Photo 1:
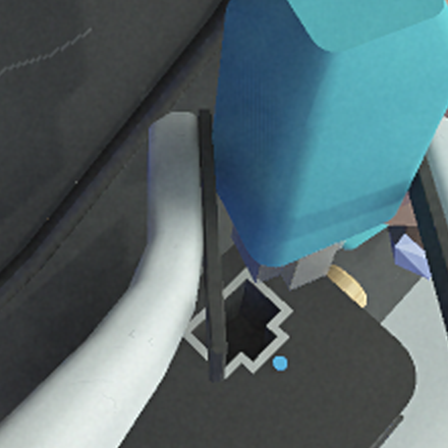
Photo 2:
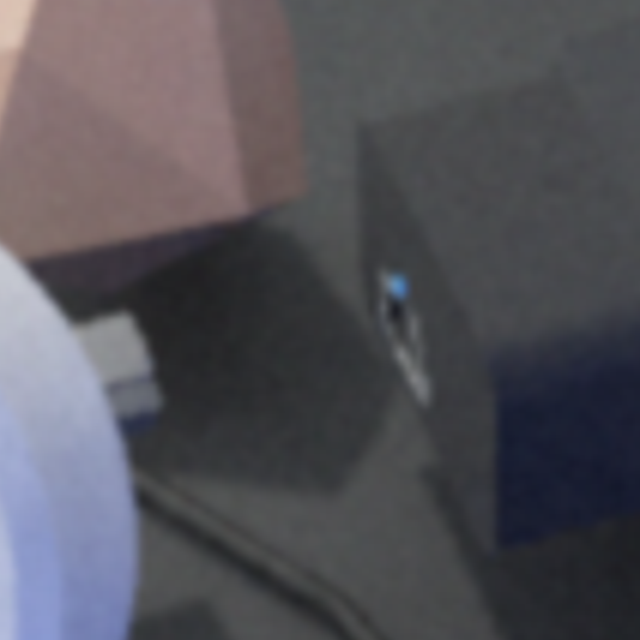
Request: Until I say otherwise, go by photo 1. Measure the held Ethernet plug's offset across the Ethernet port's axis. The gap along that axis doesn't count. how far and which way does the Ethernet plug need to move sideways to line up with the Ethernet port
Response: 4 mm left
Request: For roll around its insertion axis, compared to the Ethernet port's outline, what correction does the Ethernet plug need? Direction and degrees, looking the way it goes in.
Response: Counterclockwise 20°
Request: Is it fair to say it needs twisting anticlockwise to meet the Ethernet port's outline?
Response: Yes
